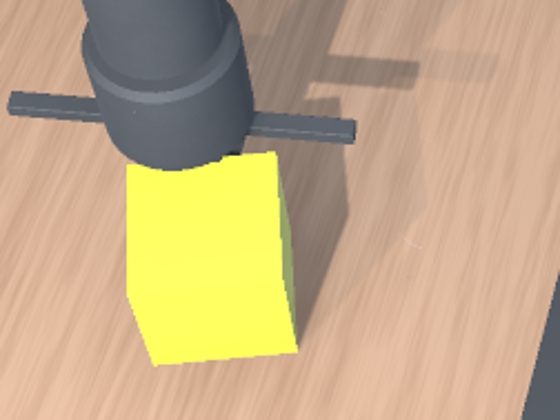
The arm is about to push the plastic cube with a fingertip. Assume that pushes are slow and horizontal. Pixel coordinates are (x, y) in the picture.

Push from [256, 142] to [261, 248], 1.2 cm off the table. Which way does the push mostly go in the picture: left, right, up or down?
down

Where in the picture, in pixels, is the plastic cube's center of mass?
[213, 260]

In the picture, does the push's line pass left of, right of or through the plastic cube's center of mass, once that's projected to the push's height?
Right of it

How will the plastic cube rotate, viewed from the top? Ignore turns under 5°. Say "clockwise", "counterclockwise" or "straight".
clockwise
